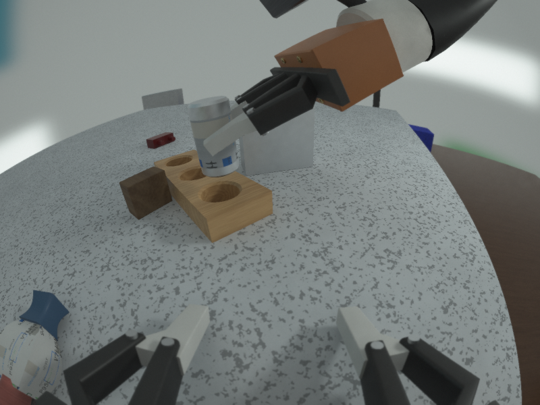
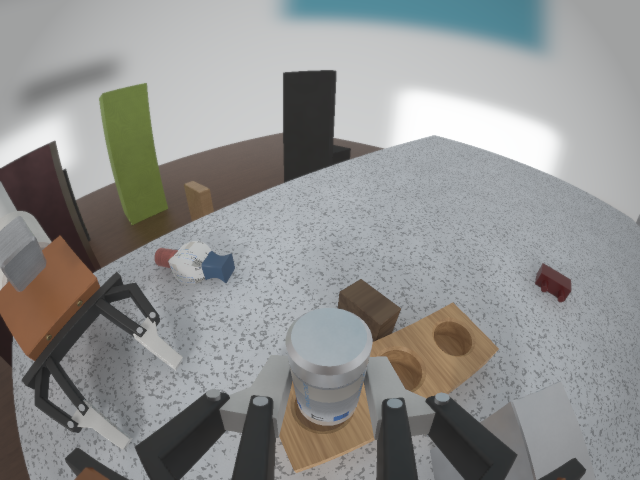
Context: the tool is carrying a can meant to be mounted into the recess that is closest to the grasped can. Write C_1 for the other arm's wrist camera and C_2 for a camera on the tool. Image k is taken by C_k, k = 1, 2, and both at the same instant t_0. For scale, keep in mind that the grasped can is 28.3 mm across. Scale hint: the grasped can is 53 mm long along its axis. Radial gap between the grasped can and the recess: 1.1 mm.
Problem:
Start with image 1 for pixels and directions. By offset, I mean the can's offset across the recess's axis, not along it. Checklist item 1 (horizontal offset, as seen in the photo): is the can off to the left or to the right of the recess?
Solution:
Right
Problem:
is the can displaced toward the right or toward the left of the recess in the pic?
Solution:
toward the right
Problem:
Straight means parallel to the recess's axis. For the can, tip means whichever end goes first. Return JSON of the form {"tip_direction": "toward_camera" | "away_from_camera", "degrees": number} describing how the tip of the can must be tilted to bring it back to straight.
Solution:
{"tip_direction": "toward_camera", "degrees": 3}
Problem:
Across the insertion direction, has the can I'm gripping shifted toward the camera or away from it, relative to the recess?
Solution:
It has shifted away from the camera.
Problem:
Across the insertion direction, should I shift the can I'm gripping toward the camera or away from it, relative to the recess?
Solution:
I should shift it toward the camera.
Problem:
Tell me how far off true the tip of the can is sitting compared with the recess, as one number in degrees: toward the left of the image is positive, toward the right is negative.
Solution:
-4°
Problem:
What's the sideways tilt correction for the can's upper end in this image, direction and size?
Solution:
Right, 4°
